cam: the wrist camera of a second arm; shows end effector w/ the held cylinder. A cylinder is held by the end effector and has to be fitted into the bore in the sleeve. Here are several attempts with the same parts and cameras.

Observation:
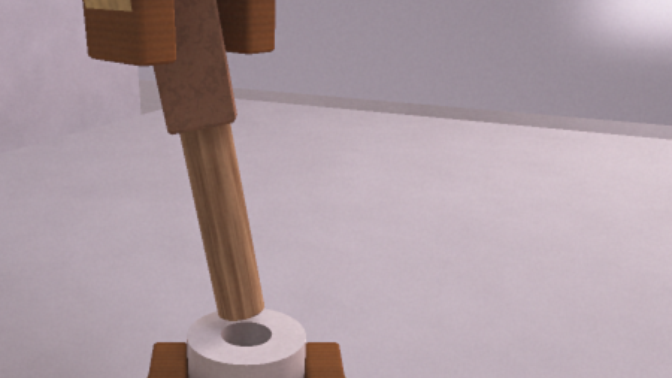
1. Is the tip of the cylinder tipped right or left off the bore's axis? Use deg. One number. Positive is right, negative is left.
10.5
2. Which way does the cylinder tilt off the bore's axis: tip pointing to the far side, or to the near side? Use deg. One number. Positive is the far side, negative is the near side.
-6.7
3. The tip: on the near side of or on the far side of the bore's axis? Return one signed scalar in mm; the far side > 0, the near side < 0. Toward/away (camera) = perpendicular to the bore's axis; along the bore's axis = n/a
2.9
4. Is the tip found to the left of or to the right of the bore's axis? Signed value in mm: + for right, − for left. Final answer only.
-0.8

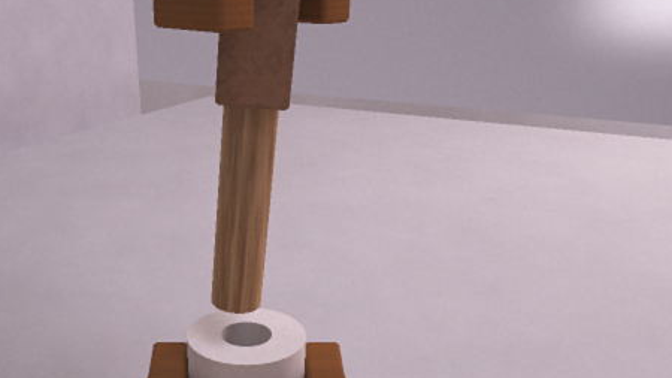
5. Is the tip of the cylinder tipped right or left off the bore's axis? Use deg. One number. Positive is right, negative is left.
-4.6
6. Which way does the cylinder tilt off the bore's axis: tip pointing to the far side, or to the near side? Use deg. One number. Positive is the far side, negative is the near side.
-4.5
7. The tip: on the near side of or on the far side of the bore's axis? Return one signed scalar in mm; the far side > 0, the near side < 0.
-1.7
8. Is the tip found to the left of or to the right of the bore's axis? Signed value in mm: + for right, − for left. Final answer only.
-1.8

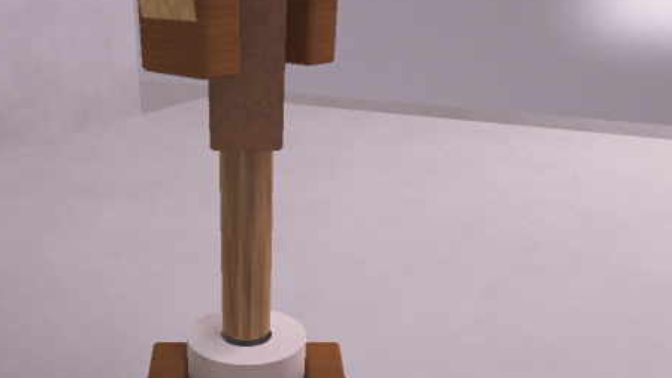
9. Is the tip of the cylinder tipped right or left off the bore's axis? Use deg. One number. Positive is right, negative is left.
0.0
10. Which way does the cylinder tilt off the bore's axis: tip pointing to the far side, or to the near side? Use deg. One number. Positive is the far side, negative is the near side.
0.0
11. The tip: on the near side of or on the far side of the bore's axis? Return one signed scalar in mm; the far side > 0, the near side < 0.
0.0
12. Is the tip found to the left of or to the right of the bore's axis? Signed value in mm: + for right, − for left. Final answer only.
0.0

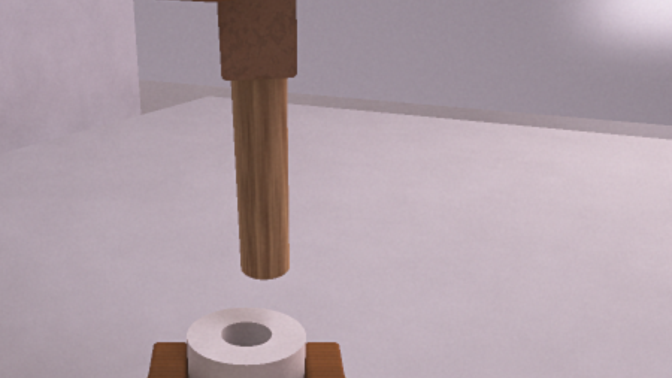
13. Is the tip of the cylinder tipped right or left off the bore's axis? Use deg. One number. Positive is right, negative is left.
2.5
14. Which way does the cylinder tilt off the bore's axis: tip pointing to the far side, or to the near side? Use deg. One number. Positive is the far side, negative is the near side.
3.2
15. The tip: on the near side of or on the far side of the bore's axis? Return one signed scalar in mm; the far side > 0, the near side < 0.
3.2
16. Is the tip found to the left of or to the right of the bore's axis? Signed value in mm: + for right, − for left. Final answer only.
3.2

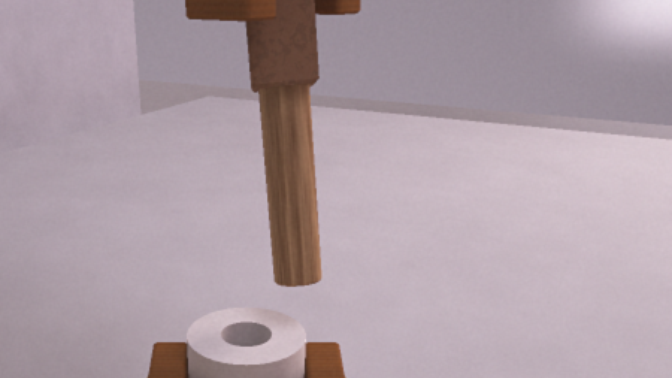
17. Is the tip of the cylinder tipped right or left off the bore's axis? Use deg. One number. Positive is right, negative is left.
5.8
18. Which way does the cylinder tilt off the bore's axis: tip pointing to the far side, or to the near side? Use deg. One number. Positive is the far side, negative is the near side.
-12.6
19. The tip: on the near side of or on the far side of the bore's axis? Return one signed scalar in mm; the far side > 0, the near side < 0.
4.6
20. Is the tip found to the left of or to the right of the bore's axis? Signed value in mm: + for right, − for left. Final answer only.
8.9

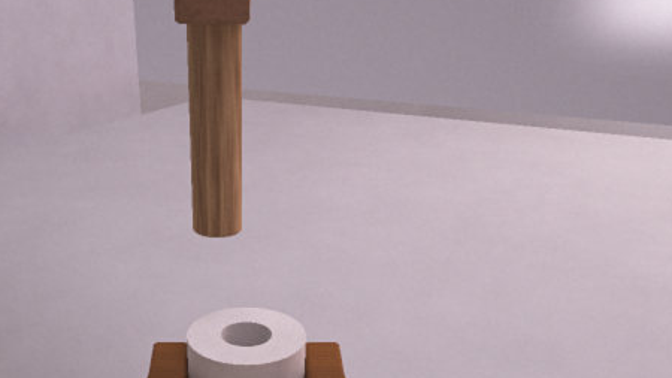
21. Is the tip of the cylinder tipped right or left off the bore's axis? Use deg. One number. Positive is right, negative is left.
-0.3
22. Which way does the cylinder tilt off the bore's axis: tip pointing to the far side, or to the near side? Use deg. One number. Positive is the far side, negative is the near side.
-2.1
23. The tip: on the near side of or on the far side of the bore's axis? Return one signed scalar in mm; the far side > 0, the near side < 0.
5.4
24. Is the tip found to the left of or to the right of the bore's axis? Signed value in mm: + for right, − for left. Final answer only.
-4.8

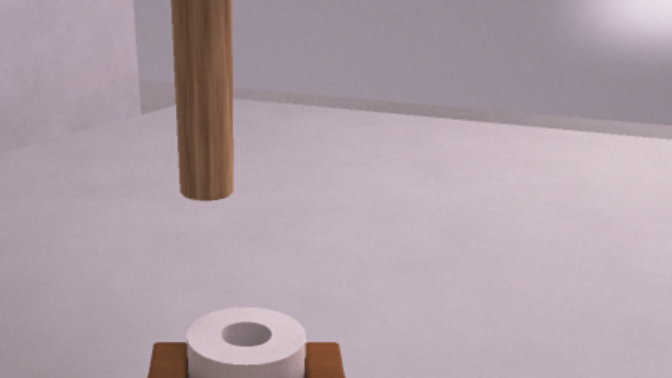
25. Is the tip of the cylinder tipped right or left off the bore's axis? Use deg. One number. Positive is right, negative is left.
0.0
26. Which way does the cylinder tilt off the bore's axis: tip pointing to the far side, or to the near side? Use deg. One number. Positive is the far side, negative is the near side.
0.0
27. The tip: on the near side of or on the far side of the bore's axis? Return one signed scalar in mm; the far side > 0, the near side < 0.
-1.4
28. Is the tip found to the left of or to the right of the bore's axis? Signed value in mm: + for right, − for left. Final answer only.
-6.2

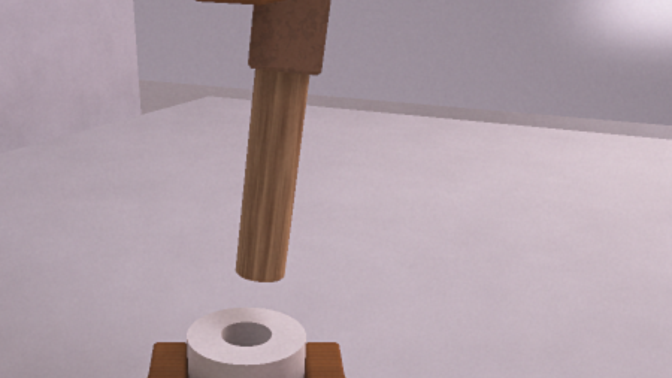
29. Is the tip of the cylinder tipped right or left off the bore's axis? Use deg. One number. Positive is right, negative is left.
-5.6
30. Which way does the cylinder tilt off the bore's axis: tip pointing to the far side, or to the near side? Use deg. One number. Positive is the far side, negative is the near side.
-6.5
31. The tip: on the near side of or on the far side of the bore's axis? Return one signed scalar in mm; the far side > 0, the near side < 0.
0.7
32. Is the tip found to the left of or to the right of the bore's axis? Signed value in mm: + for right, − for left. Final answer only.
2.3
